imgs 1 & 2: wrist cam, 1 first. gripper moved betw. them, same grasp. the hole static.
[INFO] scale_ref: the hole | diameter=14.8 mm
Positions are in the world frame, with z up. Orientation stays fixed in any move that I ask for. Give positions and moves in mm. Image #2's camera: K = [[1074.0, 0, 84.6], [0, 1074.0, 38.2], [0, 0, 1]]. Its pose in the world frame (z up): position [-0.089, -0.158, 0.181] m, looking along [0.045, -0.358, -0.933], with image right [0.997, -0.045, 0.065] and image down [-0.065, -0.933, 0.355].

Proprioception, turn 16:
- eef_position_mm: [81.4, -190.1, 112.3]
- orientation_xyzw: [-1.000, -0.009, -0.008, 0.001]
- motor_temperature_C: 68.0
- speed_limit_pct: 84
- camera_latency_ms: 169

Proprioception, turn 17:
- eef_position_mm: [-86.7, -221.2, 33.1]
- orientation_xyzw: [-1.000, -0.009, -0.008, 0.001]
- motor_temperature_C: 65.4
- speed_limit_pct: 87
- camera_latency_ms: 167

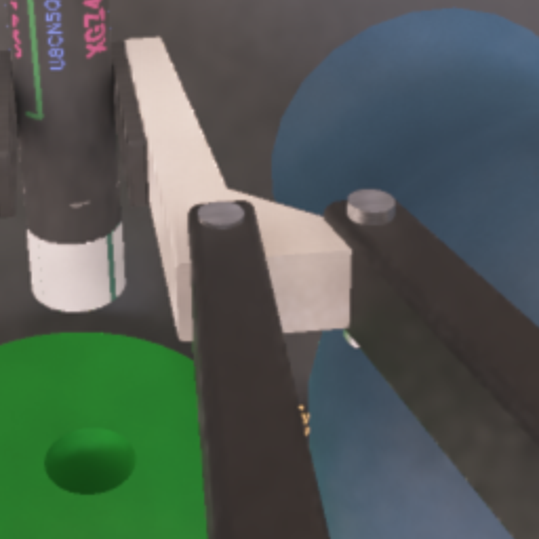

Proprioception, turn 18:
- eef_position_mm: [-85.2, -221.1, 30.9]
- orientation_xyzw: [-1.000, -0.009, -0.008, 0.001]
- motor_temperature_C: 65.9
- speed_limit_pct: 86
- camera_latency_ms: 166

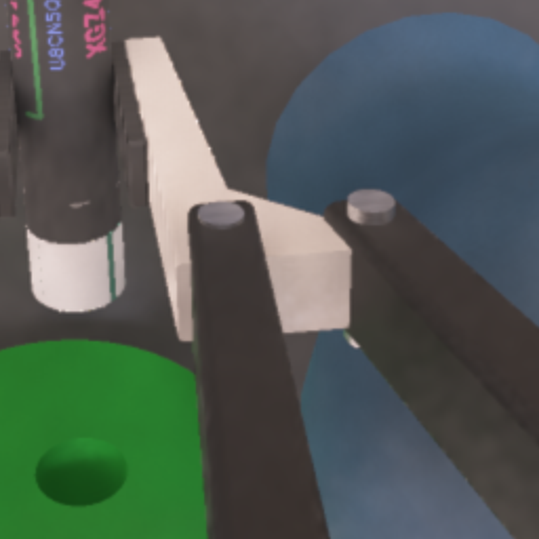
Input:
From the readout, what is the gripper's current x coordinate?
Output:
-85.2
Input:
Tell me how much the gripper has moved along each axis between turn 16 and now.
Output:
[-166.6, -31.0, -81.4]
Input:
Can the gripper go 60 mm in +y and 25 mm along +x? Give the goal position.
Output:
[-60.2, -161.1, 30.9]
